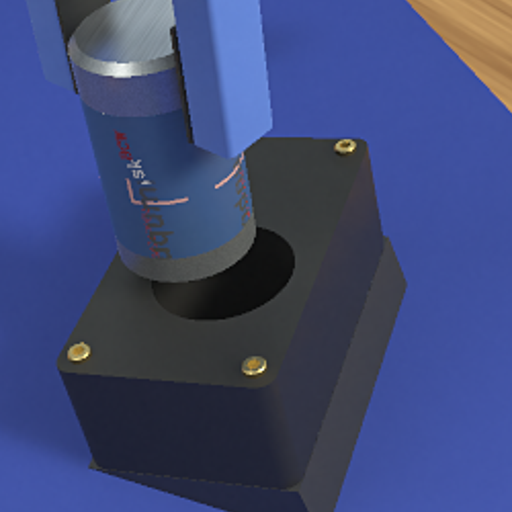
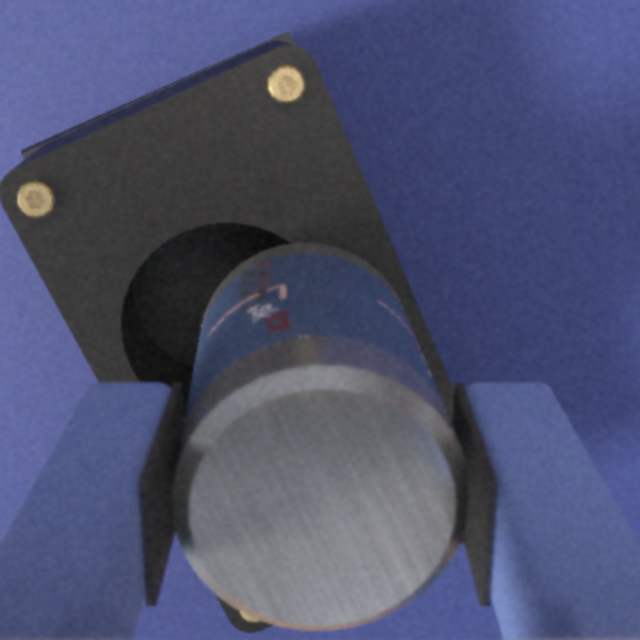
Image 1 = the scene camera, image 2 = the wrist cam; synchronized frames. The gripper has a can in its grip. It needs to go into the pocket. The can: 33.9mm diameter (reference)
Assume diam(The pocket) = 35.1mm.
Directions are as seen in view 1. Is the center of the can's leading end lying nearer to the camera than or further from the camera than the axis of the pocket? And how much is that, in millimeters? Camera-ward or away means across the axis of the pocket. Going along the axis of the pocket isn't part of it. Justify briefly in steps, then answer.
View 1: leading end at (188, 243), pocket at (222, 271)
View 2: leading end at (304, 340), pocket at (228, 327)
Let g be the gap along the axis, d the offset away from view 1's camera, and s the offset to the right in view 1
s ≈ -6.3 mm
In view 1 it looks 8.8 mm out along the axis: 0.79 g + 0.62 d + 0.01 s = 8.8
In view 2 it looks 12.3 mm across the axis (right is positive): 0.77 d - 0.64 s = 12.3
Solving: g = 2.8 mm, d = 10.7 mm
Answer: Further, 10.7 mm
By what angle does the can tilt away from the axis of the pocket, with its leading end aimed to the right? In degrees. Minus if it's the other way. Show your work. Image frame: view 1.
Leading end at (188, 243)
50 mm back along its center line: (151, 67)
If it were straight, that would be at (138, 68)
The difference has a component of 13.3 px to the right
At about 4.53 px/mm, that's 13.3 / 4.53 = 2.9 mm
Its back end leans asin(2.9 / 50) = 3° that way, so its leading end points to the left
Answer: -3
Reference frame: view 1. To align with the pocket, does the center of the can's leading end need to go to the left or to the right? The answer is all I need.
Right
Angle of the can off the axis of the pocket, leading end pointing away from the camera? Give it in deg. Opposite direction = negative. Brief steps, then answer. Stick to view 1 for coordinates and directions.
If it were straight, the can would be seen about 53° from end-on
It's seen about 52° from end-on
Its back end leans 53 - 52 = 1° nearer to the camera, so its leading end points further from the camera
Answer: +1
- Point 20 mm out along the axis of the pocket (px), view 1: (204, 205)
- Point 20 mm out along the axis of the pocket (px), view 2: (230, 364)
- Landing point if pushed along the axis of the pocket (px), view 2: (303, 335)
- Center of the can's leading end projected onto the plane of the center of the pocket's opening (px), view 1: (190, 251)
